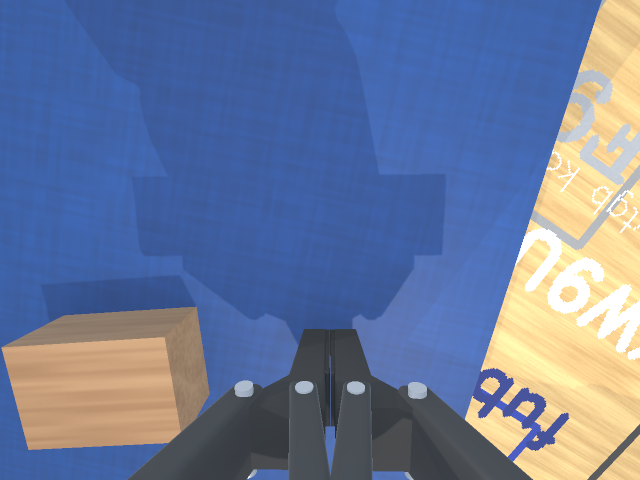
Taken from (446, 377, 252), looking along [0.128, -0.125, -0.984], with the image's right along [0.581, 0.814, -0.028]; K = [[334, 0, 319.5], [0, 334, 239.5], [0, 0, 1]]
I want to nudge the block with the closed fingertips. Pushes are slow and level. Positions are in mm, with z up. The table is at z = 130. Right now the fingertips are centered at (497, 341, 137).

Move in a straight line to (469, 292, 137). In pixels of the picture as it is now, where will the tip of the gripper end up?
(181, 361)

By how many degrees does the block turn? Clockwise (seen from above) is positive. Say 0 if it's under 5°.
0

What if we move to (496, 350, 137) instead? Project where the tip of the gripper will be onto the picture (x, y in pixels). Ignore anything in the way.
(349, 336)

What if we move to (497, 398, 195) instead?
(592, 344)
